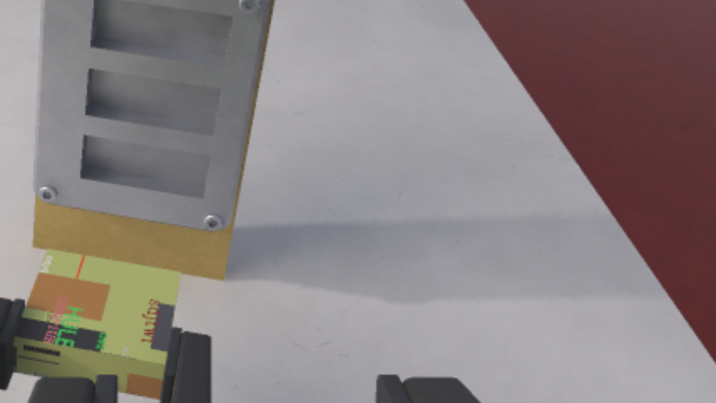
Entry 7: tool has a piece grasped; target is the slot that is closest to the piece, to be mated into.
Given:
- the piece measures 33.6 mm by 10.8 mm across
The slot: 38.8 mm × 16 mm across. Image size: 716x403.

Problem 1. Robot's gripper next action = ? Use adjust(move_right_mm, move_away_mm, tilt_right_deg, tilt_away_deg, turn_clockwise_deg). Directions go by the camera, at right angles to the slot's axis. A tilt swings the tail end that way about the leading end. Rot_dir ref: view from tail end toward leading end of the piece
adjust(0.6, 1.9, 0, 0, 0)
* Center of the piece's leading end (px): (112, 277)
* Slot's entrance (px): (143, 167)
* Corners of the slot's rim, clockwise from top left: (83, 134), (210, 155), (203, 198), (80, 178)
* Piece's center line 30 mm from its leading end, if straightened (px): (88, 366)
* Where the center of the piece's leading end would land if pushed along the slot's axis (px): (143, 161)
